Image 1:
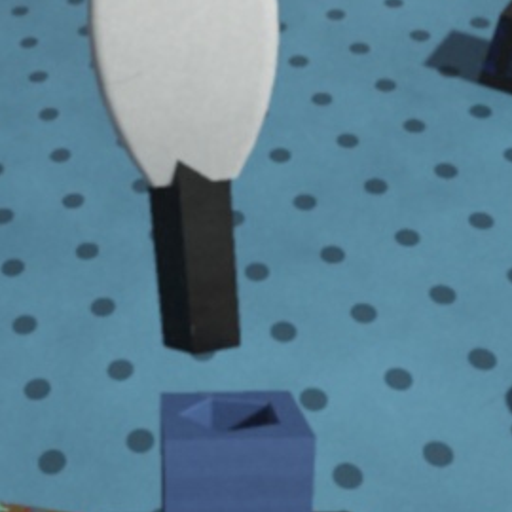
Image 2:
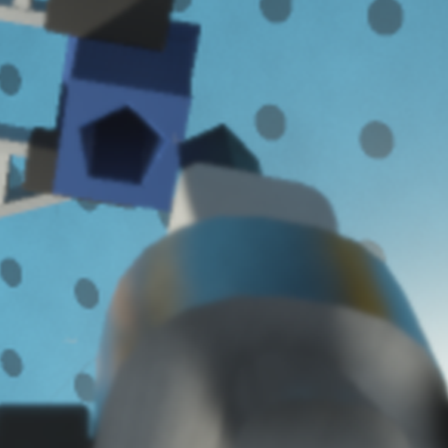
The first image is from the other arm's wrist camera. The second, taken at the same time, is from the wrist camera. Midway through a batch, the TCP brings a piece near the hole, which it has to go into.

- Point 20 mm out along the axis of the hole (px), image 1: (234, 245)

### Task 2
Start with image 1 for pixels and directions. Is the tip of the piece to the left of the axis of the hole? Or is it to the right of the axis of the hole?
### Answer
Left

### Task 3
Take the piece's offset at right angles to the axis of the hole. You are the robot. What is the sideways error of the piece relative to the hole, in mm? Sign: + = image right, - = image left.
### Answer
-3.4 mm
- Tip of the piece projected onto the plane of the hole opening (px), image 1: (204, 382)
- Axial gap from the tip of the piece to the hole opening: 5.3 mm
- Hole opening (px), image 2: (121, 146)
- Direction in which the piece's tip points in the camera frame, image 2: [-0.01, -0.36, 0.93]
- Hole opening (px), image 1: (231, 413)
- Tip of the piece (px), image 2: (214, 161)
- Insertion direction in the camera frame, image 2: [0.01, -0.43, 0.90]
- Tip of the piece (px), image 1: (205, 343)
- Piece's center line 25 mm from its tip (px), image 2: (229, 237)
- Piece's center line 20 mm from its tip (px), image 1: (192, 189)
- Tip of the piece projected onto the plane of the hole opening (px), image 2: (213, 145)
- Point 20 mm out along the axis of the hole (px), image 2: (116, 213)

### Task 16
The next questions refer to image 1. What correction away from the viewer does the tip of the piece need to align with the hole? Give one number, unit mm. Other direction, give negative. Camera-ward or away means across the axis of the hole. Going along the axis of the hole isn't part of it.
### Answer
-11.6

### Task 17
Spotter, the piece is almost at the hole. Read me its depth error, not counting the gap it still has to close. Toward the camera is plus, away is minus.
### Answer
-11.6 mm

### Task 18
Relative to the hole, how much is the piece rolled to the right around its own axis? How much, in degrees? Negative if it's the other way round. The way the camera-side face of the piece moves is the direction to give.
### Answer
-2

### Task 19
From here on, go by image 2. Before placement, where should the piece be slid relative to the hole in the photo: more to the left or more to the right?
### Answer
It should be slid more to the left.

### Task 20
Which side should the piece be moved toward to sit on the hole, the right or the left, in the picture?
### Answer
left

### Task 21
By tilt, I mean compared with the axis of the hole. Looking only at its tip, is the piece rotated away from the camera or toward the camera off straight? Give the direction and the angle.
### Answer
Away from the camera, 4°
